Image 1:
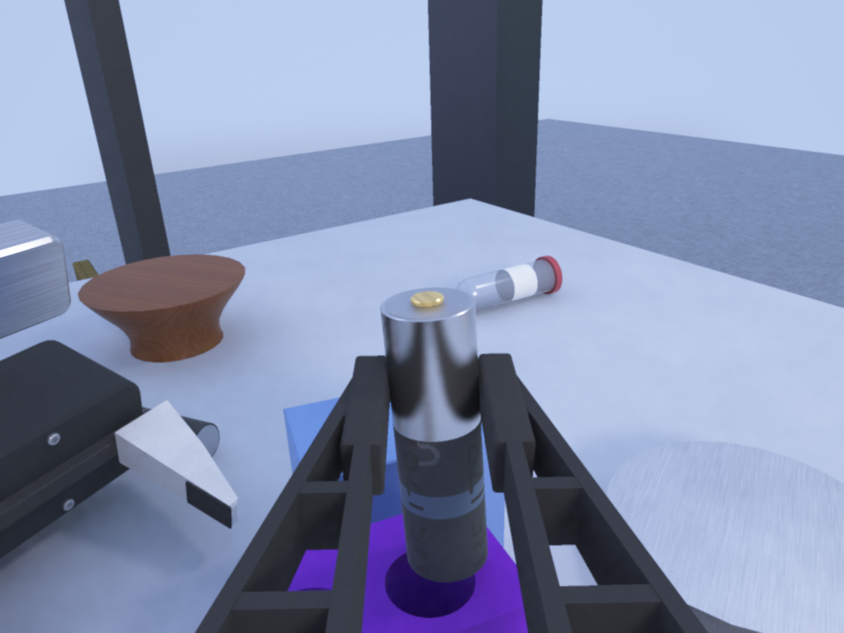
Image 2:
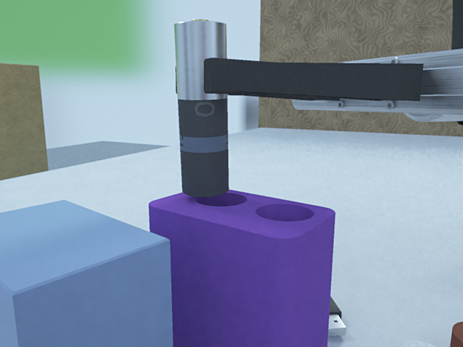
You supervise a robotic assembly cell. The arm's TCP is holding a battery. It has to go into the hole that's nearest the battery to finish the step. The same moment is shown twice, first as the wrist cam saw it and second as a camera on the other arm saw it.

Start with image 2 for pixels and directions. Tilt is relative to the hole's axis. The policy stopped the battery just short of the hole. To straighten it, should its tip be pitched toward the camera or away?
Its tip should be pitched toward the camera.
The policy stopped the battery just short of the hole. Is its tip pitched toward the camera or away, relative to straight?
Its tip is pitched away from the camera.
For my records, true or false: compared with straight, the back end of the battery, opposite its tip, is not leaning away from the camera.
True
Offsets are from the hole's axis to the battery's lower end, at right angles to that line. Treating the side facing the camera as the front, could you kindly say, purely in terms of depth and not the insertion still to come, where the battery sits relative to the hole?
Behind it
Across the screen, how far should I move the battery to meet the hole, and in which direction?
6.9 mm to the right
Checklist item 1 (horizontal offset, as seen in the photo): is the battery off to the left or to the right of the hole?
Left
